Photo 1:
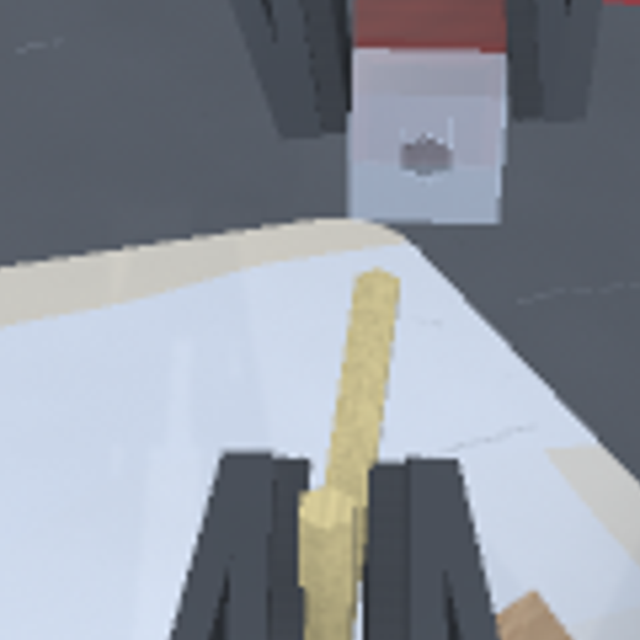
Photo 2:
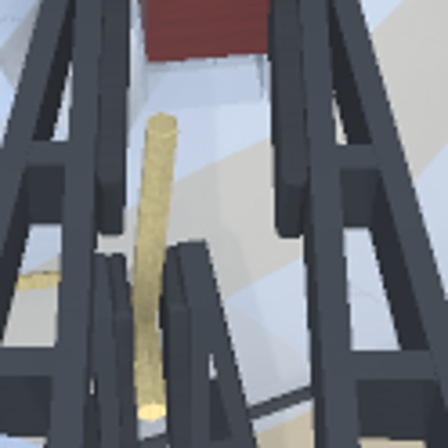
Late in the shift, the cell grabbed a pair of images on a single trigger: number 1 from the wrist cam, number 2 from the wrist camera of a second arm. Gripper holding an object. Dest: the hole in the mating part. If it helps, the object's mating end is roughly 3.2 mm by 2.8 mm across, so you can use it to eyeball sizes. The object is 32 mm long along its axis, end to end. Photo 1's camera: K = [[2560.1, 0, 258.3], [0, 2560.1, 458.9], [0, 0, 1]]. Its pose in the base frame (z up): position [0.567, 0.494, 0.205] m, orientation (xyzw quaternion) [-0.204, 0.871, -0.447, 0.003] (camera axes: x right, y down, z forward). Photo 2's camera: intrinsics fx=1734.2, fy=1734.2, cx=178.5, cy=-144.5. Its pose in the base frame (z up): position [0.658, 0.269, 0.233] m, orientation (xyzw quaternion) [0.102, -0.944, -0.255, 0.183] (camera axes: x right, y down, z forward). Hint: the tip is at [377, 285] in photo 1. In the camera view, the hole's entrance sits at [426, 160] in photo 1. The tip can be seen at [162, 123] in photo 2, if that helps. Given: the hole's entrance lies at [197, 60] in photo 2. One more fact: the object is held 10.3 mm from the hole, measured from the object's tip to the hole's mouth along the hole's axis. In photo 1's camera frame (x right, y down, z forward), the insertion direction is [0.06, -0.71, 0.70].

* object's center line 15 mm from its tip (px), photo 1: [354, 449]
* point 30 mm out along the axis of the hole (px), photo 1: [420, 489]
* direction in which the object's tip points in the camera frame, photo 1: [0.13, -0.69, 0.71]
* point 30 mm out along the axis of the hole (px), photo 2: [193, 266]
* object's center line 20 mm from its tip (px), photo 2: [148, 258]
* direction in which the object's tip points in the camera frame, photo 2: [0.07, -0.76, -0.64]
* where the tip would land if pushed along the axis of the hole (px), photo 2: [162, 47]
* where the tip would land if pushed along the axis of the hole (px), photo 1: [381, 181]

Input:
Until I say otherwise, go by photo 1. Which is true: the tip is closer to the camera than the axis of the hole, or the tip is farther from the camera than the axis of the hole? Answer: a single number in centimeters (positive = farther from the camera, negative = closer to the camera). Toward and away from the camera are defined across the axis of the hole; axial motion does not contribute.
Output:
0.19

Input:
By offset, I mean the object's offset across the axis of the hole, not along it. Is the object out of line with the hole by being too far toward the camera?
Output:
No

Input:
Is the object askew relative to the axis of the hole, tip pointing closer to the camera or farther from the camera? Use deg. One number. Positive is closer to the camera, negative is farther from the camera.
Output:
-1

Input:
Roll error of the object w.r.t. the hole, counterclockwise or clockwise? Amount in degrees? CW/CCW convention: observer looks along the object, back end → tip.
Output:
Unclear from this view: somewhere between 3° clockwise and 28° counterclockwise. I'd look again from closer, or from another side.

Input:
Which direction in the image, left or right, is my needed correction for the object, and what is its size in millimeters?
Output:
Right, 2.9 mm

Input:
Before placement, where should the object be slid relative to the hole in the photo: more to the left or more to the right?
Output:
It should be slid more to the right.

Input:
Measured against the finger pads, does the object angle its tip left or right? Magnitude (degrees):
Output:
5° right

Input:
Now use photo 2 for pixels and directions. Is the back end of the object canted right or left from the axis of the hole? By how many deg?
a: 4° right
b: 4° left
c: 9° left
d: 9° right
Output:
b

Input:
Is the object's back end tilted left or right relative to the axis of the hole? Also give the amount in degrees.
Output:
4° left
